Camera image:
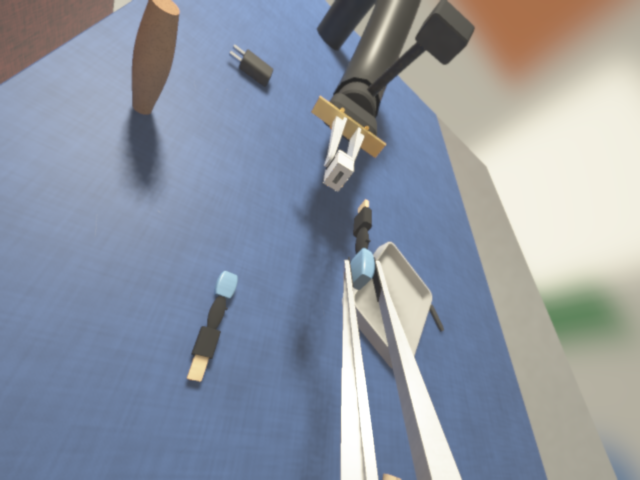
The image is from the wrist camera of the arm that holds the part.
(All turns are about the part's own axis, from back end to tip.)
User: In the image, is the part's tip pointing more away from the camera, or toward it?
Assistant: away
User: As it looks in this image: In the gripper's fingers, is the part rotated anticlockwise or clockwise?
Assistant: clockwise
